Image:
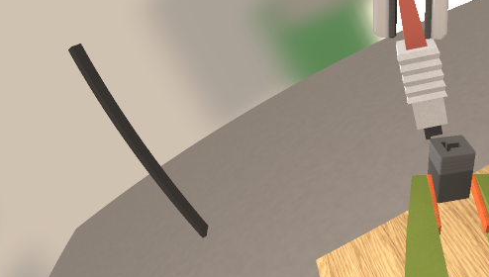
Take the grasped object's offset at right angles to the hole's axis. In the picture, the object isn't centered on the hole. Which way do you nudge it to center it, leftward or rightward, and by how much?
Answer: Rightward, 8 mm
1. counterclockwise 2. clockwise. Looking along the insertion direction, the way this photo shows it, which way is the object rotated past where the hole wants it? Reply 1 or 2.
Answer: 2
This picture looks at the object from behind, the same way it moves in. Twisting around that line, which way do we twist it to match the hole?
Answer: Counterclockwise.
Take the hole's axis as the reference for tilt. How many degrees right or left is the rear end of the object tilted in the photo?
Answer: 12° left.
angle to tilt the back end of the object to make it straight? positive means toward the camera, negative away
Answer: -4°
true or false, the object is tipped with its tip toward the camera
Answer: false
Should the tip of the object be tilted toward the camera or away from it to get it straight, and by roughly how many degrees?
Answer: Toward the camera, 4°
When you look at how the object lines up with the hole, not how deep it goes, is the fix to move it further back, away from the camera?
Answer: No
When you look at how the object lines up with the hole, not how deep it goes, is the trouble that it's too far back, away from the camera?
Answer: Yes
